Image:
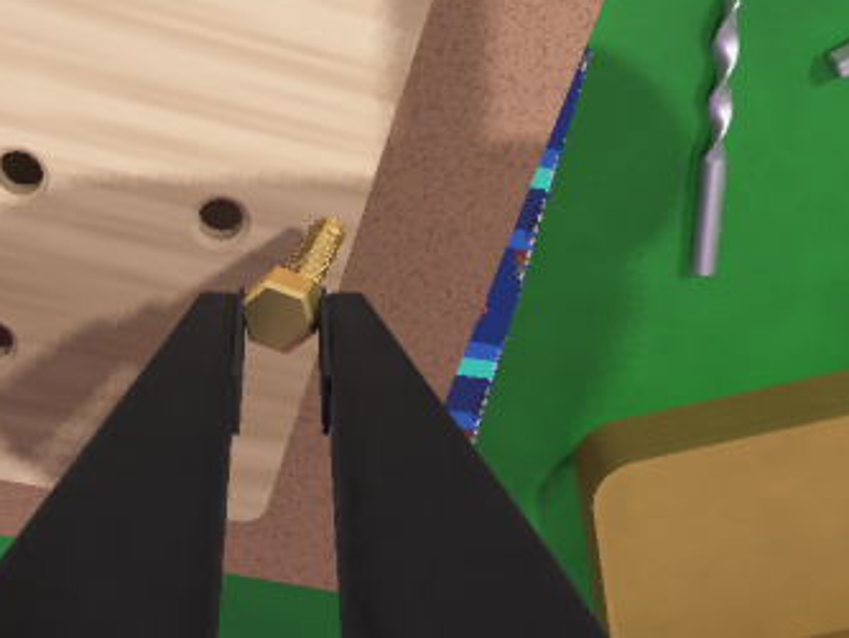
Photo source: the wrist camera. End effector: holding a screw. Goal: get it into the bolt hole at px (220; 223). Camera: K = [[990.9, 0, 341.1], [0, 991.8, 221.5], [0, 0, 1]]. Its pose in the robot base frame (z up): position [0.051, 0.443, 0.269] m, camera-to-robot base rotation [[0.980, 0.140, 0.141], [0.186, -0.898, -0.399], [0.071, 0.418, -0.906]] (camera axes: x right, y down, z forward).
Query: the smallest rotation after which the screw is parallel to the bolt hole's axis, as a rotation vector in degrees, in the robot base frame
[0, 16, 0]
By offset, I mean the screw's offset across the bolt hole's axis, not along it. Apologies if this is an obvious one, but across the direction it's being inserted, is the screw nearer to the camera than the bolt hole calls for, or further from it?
nearer
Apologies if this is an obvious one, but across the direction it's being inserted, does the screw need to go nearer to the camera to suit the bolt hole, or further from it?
further
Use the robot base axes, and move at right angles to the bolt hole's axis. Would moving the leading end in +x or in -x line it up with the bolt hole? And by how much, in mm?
-x, 16.6 mm
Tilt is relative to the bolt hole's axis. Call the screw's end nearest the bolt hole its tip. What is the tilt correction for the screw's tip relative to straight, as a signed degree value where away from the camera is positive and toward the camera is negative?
-3.1°
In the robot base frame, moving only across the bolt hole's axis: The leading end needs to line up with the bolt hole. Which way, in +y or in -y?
-y
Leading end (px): [327, 233]
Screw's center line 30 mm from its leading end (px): [276, 319]
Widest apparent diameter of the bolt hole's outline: 46 px
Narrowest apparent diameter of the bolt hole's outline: 41 px
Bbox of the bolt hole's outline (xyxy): [197, 202, 242, 243]
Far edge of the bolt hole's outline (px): [220, 244]
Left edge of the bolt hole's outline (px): [196, 223]
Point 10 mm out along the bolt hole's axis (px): [217, 250]
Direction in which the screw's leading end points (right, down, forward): [0.21, -0.36, 0.91]
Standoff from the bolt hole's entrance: 7.6 mm
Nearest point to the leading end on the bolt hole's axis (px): [218, 243]
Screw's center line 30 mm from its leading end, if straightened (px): [341, 333]
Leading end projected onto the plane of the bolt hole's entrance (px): [325, 213]
